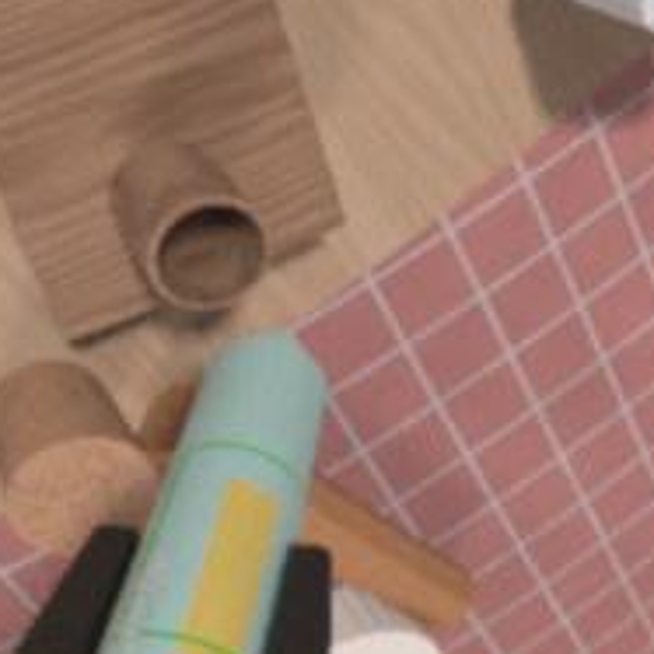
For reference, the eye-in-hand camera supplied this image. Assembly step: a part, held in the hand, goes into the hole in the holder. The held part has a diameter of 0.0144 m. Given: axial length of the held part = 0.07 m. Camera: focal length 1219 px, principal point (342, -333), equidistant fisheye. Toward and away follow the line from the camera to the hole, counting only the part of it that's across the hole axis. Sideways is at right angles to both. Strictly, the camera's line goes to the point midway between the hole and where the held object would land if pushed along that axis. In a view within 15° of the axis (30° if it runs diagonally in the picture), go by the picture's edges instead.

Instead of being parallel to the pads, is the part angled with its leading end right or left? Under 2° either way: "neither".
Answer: neither

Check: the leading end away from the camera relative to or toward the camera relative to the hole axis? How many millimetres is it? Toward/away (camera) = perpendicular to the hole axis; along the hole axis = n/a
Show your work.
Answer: Leading end at (276, 348), hole at (211, 255)
Gap along the axis ≈ 30.9 mm
Pushed straight in, it lands at (201, 246)
Its miss has a component of 12.9 px toward the camera
Scale that way ≈ 5.8 px/mm
Offset = 12.9 / 5.8 = 2.2 mm
Final answer: 2.2 mm toward

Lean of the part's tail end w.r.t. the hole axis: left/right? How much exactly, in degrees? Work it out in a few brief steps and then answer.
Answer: Leading end at (276, 348)
50 mm back along its center line: (195, 626)
If it were straight, that would be at (475, 591)
The difference has a component of 236.4 px left
At about 10.86 px/mm, that's 236.4 / 10.86 = 21.8 mm
Its tail end leans asin(21.8 / 50) = 26° that way, so its leading end points right
Final answer: 26° left

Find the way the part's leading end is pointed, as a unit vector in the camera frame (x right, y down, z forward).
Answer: [0.10, -0.02, 1.00]
